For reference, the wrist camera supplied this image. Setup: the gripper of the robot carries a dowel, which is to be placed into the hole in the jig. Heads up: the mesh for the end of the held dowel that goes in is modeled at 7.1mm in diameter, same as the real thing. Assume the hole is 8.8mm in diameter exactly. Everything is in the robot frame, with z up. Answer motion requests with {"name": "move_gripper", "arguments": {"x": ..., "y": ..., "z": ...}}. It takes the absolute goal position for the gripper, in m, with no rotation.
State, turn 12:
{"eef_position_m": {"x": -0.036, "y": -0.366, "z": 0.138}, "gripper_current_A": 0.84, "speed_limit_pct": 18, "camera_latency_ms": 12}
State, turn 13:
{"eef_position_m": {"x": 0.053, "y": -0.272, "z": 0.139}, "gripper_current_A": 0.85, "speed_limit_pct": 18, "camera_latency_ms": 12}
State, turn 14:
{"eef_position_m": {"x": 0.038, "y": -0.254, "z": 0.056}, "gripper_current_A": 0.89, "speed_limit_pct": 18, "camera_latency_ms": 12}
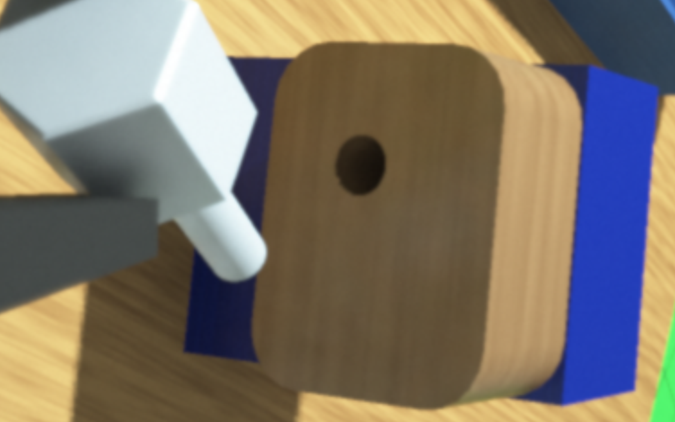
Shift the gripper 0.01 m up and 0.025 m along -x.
{"name": "move_gripper", "arguments": {"x": 0.013, "y": -0.254, "z": 0.066}}
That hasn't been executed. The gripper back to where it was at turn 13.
{"name": "move_gripper", "arguments": {"x": 0.053, "y": -0.272, "z": 0.139}}
